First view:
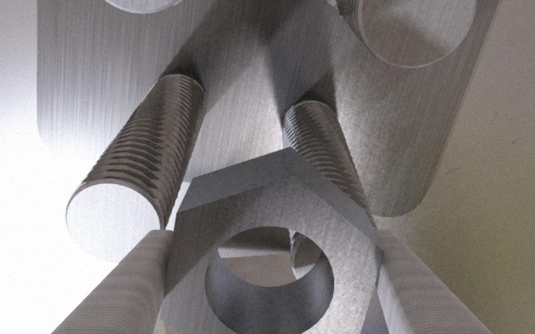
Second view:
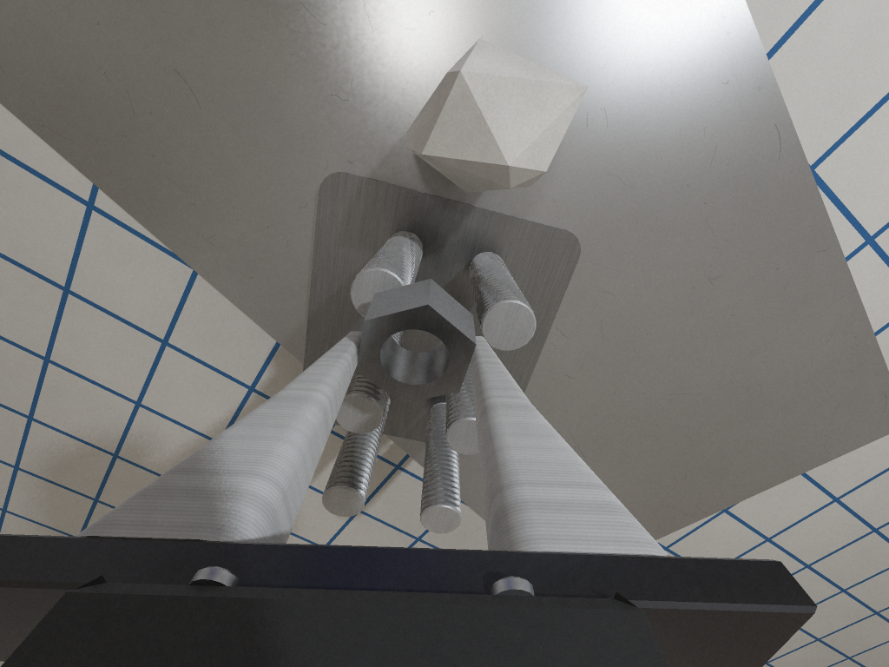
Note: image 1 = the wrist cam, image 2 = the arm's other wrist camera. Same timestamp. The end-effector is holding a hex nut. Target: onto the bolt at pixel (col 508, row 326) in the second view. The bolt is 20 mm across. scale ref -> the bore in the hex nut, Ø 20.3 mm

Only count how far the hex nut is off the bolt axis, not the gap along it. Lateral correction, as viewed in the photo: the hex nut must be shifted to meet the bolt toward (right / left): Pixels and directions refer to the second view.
Right
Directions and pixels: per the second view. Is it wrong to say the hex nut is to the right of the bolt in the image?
Yes
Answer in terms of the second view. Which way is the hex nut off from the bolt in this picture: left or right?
left
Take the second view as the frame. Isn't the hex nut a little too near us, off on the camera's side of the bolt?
Yes
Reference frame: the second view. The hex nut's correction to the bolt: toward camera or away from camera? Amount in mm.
Away from camera, 5.1 mm.
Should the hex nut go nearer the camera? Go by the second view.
No
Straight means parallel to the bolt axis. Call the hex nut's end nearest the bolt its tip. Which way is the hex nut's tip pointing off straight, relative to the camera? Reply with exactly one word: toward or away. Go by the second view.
toward
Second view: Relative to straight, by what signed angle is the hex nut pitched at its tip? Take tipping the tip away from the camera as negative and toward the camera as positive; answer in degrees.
+8°
